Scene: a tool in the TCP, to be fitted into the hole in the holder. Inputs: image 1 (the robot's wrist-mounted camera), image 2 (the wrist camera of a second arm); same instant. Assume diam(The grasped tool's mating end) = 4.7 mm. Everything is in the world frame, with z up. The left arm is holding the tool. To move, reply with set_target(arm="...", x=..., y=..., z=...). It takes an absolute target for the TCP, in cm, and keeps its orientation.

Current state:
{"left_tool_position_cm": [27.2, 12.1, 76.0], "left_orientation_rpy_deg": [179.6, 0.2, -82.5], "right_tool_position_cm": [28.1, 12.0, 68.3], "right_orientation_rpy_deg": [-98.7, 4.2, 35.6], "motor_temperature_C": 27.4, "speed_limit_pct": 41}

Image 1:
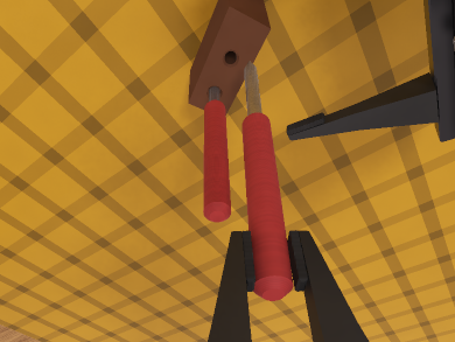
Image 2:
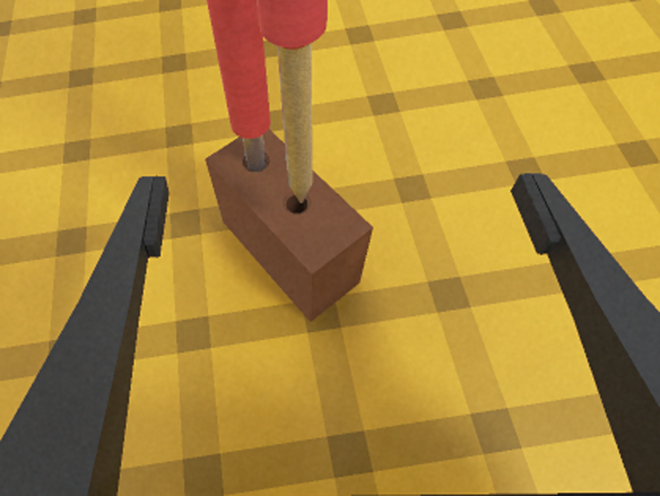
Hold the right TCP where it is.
set_target(arm="right", x=28.1, y=12.0, z=68.3)

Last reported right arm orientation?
[-98.7, 4.2, 35.6]
